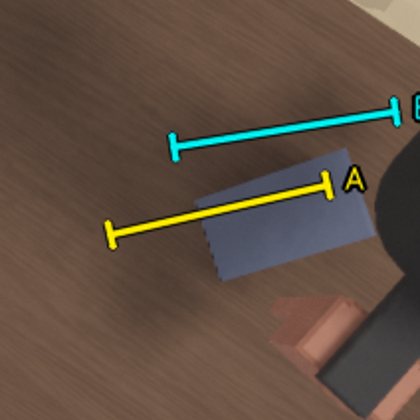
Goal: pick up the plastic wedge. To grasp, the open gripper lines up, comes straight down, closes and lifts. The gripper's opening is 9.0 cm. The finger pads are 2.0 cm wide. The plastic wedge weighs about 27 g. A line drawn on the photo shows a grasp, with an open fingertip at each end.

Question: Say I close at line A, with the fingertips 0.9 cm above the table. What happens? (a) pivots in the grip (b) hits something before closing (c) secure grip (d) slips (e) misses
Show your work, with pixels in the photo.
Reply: Open fingertips: (110, 234) and (327, 185)
Way in: a finger hits the plastic wedge at (356, 195).
Answer: b
